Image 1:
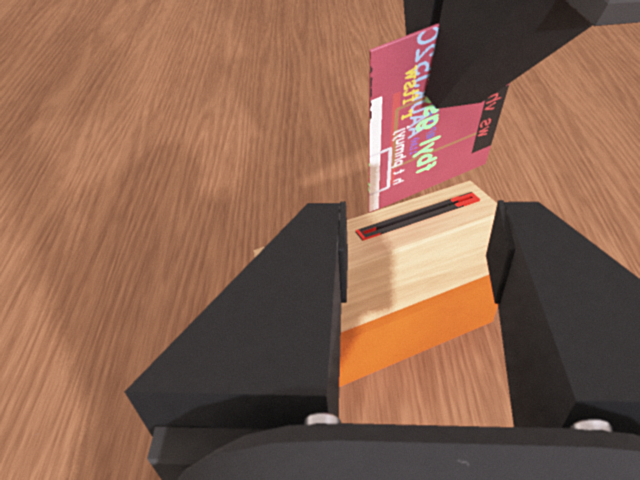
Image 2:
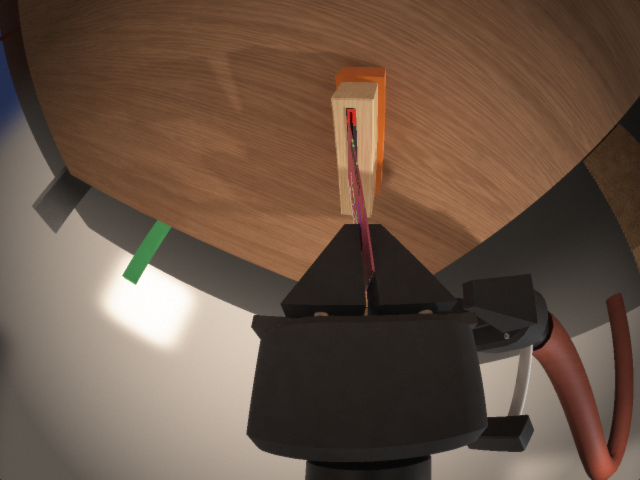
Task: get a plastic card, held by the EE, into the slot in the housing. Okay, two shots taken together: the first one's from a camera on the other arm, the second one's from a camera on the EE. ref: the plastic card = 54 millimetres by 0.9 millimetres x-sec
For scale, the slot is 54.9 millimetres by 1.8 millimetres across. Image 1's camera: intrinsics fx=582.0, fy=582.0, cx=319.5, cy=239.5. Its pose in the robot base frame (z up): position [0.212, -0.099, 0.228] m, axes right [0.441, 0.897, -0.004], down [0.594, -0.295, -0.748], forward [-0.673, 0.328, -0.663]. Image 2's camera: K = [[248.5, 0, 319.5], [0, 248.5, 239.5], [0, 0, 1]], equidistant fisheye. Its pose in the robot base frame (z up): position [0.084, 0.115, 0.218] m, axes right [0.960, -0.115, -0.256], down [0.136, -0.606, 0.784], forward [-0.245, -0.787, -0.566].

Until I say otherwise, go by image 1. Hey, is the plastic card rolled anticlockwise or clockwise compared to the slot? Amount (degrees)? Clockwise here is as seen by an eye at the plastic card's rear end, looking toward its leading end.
clockwise, 3°
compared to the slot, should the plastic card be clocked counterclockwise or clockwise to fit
counterclockwise
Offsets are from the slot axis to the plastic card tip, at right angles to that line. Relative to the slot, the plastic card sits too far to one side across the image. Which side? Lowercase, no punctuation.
right
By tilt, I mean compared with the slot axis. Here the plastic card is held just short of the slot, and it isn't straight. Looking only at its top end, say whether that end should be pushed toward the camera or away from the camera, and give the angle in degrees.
Away from the camera, 20°
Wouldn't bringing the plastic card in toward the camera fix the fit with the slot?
Yes
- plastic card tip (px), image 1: (427, 187)
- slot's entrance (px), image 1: (419, 214)
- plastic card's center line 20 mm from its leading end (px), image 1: (432, 158)
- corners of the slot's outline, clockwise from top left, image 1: (363, 231), (469, 195), (472, 198), (365, 233)
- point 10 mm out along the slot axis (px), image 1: (422, 195)
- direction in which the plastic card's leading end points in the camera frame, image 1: [0.07, 0.48, 0.87]
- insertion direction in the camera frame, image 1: [0.00, 0.75, 0.66]
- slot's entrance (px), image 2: (352, 148)
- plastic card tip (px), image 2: (348, 155)
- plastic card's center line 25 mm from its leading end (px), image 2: (353, 185)
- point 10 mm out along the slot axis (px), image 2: (350, 155)
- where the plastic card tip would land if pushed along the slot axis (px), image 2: (352, 145)
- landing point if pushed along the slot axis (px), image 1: (424, 212)
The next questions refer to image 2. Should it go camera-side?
No.
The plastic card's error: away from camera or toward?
Toward the camera.
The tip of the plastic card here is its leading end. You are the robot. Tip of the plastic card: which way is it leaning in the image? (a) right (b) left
b
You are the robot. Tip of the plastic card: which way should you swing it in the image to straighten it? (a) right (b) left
a
